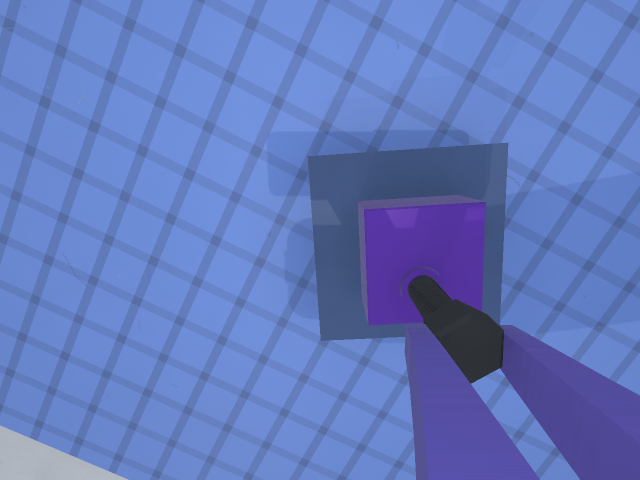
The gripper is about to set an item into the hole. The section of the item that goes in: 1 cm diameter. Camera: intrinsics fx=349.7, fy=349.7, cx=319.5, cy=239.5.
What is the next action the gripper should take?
It's lined up and straight, so guide it straight in.
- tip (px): (422, 289)
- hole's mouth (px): (422, 289)
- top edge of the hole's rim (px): (423, 274)
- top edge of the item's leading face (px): (423, 275)
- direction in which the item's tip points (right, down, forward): [0.03, -0.21, 0.98]
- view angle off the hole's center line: 25 degrees
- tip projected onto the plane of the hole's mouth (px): (422, 289)
